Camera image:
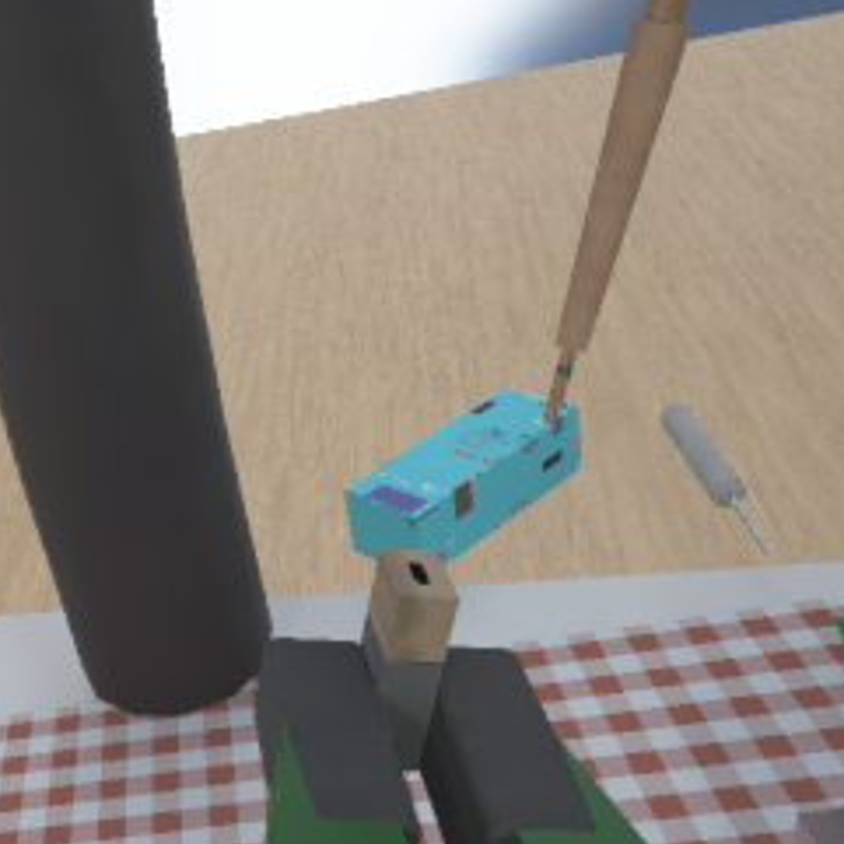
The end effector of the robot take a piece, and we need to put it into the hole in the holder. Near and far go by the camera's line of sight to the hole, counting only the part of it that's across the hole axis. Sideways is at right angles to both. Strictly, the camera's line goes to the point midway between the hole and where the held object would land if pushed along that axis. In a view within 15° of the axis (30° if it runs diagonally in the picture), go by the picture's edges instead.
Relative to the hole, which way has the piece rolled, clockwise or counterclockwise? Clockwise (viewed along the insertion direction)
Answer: clockwise

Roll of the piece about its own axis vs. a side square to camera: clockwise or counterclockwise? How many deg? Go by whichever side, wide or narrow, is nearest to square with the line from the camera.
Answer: Hard to tell from this view: somewhere between 20 degrees clockwise and 18 degrees counterclockwise. A closer look or another angle would help.

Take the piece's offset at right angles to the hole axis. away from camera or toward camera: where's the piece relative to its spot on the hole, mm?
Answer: toward camera, 3 mm

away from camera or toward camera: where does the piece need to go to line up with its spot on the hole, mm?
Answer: away from camera, 3 mm

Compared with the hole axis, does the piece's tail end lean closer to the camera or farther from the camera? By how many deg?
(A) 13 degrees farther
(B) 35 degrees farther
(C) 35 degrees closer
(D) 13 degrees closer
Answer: A

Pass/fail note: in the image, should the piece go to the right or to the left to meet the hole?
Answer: To the left

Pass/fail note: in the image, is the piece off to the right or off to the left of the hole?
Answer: Off to the right
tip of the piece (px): [549, 421]
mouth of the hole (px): [418, 572]
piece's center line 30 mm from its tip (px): [641, 97]
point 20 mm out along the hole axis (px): [456, 405]
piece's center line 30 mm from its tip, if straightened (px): [634, 102]
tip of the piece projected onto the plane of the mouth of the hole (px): [499, 610]
